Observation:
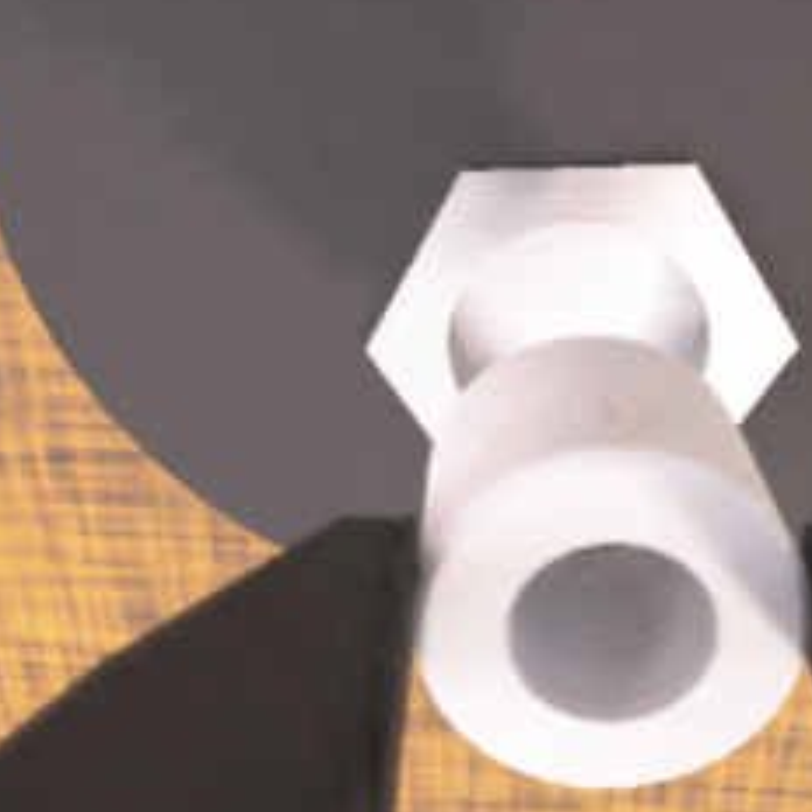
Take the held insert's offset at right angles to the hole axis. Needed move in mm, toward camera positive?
-4.3 mm
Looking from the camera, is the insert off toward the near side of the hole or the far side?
Near side
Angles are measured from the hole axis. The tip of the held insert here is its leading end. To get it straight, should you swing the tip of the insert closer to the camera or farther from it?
closer
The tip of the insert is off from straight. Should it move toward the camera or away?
toward
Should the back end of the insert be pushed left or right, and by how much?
Left, 3°
